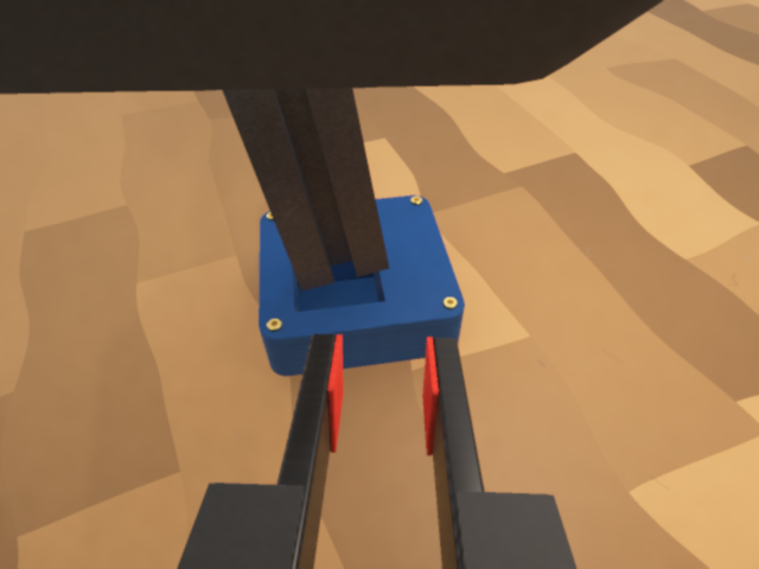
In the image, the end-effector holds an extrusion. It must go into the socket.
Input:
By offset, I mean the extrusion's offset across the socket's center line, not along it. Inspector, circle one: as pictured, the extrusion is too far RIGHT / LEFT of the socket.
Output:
Right
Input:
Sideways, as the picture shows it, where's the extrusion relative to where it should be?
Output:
Too far right
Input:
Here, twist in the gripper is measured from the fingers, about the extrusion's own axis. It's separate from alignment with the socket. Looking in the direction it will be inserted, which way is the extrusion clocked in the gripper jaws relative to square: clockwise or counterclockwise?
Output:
Counterclockwise
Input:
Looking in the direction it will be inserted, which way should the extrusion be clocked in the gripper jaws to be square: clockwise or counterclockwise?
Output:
Clockwise
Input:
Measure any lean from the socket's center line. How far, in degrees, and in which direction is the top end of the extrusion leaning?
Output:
8.3° to the left
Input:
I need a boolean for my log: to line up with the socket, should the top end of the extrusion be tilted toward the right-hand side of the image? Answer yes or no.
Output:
yes
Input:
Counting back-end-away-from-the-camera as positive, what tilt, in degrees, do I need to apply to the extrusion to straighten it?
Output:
-1.6 degrees
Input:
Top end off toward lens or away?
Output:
away
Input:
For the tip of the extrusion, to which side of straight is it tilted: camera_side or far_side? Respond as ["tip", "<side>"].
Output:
["tip", "camera_side"]
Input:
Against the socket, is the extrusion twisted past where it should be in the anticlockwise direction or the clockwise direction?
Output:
anticlockwise
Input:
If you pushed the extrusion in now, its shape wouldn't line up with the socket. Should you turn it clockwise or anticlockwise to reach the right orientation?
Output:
Turn it clockwise.
